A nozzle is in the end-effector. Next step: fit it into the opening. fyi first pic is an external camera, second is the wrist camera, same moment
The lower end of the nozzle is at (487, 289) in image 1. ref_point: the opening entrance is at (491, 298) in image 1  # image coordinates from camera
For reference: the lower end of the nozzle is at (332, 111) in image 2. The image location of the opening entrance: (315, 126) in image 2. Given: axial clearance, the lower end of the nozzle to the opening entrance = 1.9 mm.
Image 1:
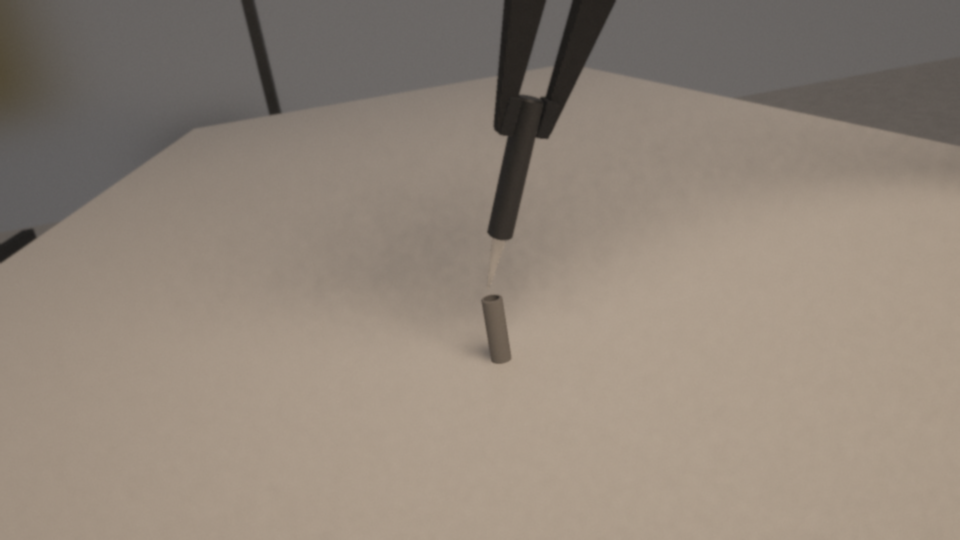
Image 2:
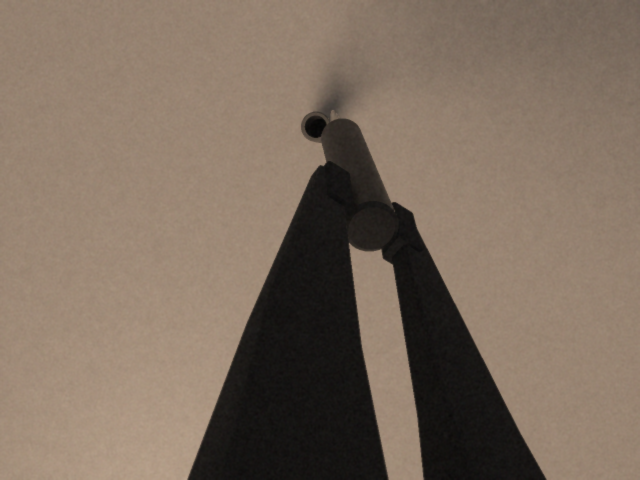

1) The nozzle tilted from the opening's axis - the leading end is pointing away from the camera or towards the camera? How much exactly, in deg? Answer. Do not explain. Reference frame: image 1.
4° away
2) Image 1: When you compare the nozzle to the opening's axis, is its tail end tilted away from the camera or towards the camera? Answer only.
towards
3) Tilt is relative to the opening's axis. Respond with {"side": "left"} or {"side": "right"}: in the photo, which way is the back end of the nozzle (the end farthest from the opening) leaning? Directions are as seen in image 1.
{"side": "right"}
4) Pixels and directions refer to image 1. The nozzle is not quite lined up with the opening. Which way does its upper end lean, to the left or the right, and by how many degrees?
To the right, 20°
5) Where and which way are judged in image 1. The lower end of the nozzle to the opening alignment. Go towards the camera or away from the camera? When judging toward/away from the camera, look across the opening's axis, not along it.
towards
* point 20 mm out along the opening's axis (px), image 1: (485, 257)
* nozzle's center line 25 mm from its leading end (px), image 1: (498, 239)
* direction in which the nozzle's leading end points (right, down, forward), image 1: [-0.20, 0.90, 0.38]
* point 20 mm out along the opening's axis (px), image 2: (312, 124)
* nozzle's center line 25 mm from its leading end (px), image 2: (340, 135)
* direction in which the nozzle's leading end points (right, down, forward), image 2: [-0.08, -0.43, 0.90]
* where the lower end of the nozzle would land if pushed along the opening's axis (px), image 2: (333, 112)
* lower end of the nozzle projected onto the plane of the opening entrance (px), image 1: (488, 292)
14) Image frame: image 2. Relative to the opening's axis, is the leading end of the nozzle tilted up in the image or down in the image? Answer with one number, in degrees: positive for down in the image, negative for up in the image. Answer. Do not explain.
-19
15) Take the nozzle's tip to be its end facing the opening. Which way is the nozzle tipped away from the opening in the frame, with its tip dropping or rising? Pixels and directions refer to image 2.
rising
